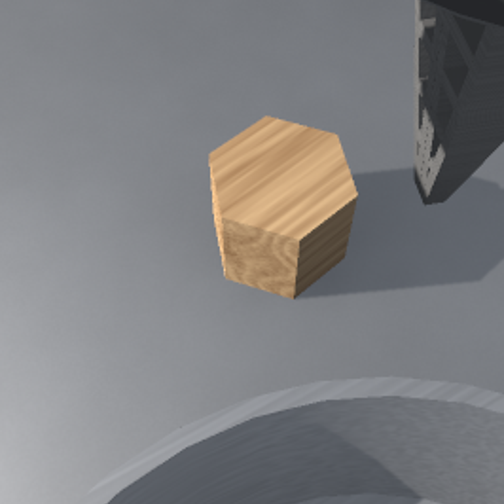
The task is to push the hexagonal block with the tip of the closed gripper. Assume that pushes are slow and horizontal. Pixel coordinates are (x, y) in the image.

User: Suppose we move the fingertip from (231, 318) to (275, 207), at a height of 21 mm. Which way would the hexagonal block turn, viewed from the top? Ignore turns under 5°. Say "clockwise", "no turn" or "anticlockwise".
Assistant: no turn
